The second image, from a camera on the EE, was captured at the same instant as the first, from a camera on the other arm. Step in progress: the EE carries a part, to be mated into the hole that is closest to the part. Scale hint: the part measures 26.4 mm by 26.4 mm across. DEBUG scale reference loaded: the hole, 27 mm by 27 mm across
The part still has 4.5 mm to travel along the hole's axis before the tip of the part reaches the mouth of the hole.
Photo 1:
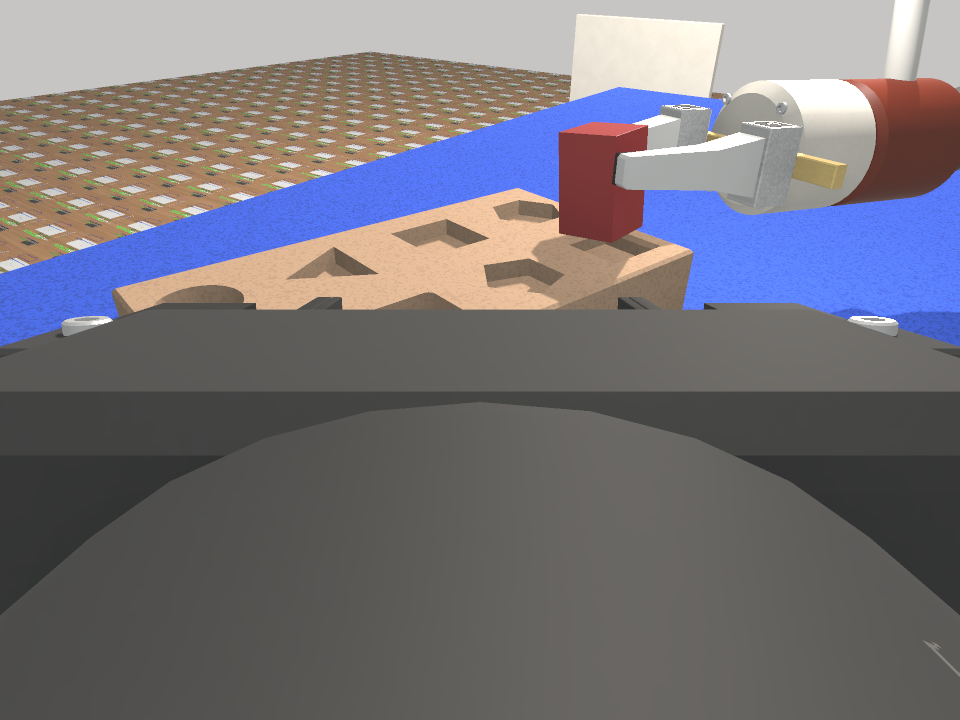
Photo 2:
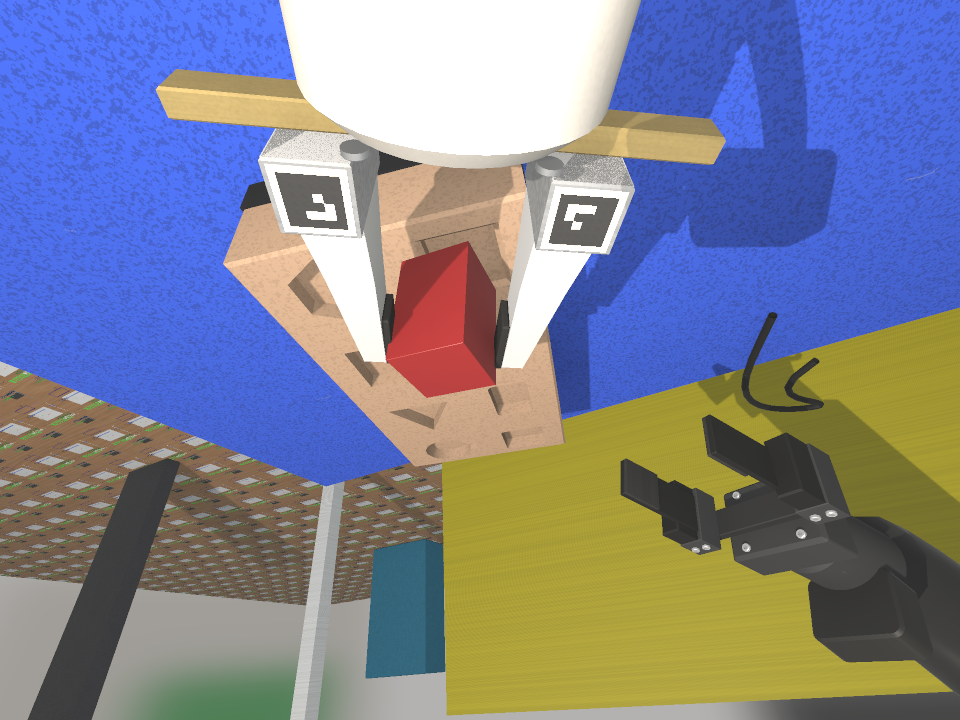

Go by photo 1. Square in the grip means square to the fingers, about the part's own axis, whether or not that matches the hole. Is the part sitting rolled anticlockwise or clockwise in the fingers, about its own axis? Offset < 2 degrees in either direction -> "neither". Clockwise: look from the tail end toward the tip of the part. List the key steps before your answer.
Across its tip, its midline runs from (575, 225) to (627, 234)
Square in the fingers, that would run from (585, 222) to (617, 237)
So it's rolled about 28° anticlockwise
So: anticlockwise
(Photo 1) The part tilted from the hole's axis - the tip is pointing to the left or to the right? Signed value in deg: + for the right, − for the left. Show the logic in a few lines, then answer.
Tip at (600, 229)
30 mm back along its center line: (602, 160)
If it were straight, that would be at (609, 161)
The difference has a component of 6.4 px to the left
At about 2.42 px/mm, that's 6.4 / 2.42 = 2.6 mm
Its tail end leans asin(2.6 / 30) = 5° that way, so its tip points to the right
So: 5
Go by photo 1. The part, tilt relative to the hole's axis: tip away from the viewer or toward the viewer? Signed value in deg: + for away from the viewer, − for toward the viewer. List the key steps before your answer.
Tip at (600, 229)
30 mm back along its center line: (602, 160)
If it were straight, that would be at (609, 161)
The difference has a component of 0.8 px away from the viewer
At about 0.63 px/mm, that's 0.8 / 0.63 = 1.3 mm
Its tail end leans asin(1.3 / 30) = 2° that way, so its tip points toward the viewer
So: -2
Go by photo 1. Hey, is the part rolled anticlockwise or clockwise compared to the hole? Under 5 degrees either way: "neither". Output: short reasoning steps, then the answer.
Across its tip, its midline runs from (575, 225) to (627, 234)
Matched to the hole, that would run from (578, 224) to (624, 235)
So it's rolled about 10° anticlockwise
So: anticlockwise
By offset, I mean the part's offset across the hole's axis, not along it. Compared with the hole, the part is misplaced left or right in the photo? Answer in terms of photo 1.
Left
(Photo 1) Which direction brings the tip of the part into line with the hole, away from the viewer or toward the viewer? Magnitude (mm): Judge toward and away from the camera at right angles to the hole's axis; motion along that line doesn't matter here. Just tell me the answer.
toward, 3.8 mm
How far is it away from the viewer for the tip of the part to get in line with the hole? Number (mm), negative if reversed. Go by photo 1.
-3.8
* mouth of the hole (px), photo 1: (610, 243)
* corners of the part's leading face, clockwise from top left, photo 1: (559, 233), (590, 218), (642, 226), (612, 243)
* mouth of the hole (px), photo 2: (465, 264)
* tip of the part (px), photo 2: (450, 275)
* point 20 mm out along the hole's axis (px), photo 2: (468, 303)
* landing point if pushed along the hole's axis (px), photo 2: (450, 267)
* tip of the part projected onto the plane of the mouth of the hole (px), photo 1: (599, 239)
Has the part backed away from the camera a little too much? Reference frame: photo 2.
Yes
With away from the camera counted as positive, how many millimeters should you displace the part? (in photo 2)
-1.3 mm
